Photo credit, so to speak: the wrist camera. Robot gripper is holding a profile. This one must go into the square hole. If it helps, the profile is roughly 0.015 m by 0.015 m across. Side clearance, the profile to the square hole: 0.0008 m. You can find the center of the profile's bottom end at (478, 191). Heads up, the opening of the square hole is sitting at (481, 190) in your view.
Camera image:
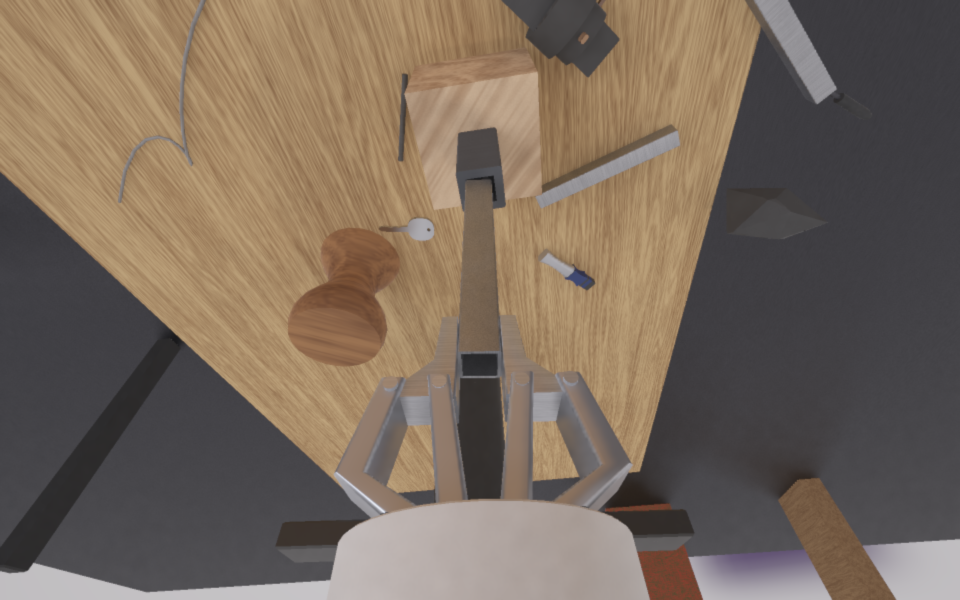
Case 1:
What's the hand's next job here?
Twist the profile 7° anticlockwise, as seen from its tail end. Shift the profile 2 mm to the right and 1 mm away from the viewer. Then push it straight in.

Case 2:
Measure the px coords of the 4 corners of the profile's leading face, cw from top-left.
(465, 180), (491, 179), (491, 203), (466, 203)

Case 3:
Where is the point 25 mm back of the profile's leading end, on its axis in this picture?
(478, 213)

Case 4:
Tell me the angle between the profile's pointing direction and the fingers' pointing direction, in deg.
2

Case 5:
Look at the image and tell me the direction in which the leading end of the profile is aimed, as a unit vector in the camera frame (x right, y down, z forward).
[0.00, -0.68, 0.73]

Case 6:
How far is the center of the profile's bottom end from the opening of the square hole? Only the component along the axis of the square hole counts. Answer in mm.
3 mm

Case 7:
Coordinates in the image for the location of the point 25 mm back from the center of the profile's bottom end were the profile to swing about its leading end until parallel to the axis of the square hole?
(479, 214)

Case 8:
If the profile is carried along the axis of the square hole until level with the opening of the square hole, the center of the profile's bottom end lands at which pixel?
(478, 189)
